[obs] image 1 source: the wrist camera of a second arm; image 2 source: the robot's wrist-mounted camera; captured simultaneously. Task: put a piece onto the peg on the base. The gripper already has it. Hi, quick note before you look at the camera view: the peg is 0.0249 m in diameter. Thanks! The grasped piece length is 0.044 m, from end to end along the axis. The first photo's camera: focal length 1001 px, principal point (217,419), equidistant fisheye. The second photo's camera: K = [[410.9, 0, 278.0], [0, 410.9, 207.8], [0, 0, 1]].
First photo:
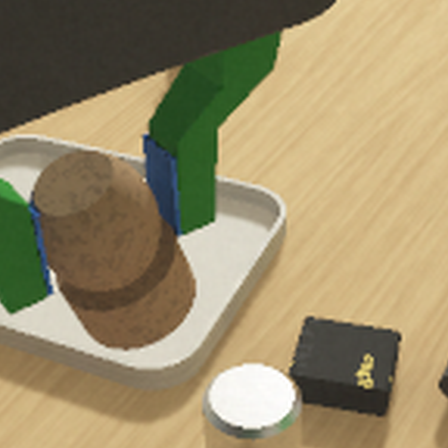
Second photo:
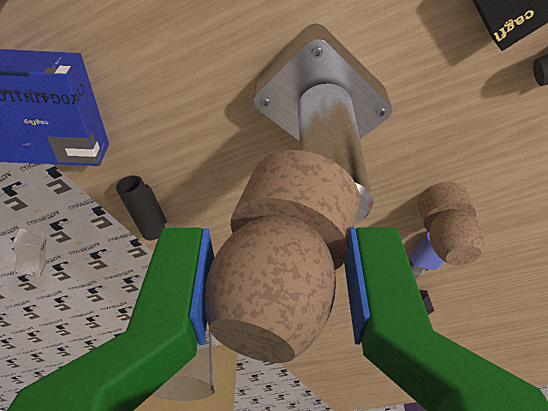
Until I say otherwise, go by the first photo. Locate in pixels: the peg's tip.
(251,395)
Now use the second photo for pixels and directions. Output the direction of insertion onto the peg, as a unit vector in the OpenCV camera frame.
[0.00, -0.74, 0.68]
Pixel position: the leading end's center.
(304,192)
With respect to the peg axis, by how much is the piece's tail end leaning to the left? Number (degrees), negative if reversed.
17
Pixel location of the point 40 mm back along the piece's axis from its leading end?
(257,325)
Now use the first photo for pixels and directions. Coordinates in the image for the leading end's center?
(138,298)
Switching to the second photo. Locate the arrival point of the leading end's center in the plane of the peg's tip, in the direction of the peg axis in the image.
(301,147)
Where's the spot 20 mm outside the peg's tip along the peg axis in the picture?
(344,256)
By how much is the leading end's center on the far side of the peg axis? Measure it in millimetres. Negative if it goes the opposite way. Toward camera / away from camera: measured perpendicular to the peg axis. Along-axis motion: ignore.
-29.9
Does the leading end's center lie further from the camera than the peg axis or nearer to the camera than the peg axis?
nearer
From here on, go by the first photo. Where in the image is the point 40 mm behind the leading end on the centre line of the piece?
(78,193)
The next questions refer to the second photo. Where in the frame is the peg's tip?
(338,210)
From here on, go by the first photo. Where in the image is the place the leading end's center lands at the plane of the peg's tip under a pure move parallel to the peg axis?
(145,353)
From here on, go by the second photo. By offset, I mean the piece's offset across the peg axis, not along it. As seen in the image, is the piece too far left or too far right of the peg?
Too far left
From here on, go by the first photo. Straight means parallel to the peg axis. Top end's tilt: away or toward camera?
toward
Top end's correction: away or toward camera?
away
